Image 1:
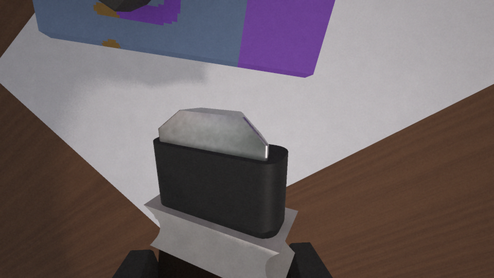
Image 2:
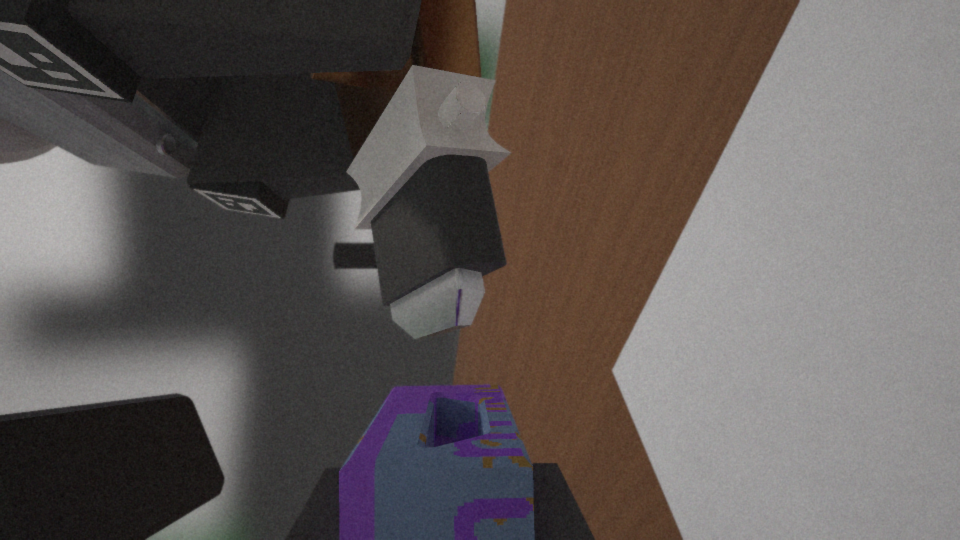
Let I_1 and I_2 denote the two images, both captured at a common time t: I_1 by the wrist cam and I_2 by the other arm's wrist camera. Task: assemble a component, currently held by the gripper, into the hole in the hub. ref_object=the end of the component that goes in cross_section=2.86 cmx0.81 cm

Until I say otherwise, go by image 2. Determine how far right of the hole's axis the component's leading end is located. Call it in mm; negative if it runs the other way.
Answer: -1.7
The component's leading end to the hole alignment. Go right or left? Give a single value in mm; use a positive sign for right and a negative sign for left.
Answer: 1.7
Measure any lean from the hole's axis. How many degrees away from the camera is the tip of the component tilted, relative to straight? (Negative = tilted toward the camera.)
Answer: -9°
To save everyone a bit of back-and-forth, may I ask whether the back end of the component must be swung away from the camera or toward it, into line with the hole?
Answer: Toward
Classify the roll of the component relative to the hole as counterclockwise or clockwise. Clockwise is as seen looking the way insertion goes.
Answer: Counterclockwise
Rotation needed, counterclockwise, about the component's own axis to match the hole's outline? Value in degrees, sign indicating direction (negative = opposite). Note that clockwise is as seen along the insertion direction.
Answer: -29
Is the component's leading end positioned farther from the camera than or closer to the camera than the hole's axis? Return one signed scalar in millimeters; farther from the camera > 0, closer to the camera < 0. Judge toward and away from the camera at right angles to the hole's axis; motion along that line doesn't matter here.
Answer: 6.6
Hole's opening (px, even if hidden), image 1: [190, 47]
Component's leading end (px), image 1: [214, 111]
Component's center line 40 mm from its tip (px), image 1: [220, 252]
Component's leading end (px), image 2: [445, 331]
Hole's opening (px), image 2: [456, 413]
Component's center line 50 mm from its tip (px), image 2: [402, 80]
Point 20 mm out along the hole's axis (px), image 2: [454, 289]
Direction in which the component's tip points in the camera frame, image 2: [0.18, 0.96, -0.20]
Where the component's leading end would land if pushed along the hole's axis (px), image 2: [445, 403]
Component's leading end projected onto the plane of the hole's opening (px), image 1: [221, 54]
